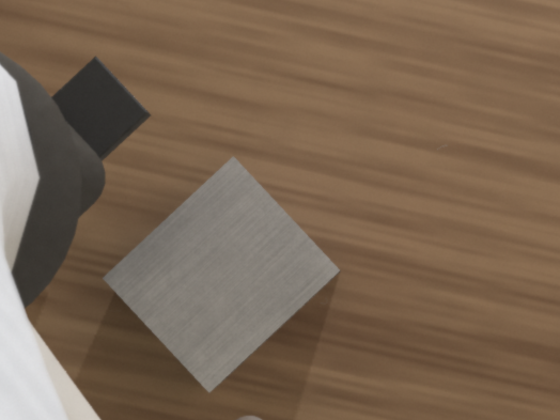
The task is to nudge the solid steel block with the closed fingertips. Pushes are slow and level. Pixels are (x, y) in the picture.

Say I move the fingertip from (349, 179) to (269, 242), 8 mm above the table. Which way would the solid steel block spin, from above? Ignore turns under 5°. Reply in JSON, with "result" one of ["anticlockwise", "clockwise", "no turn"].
{"result": "no turn"}
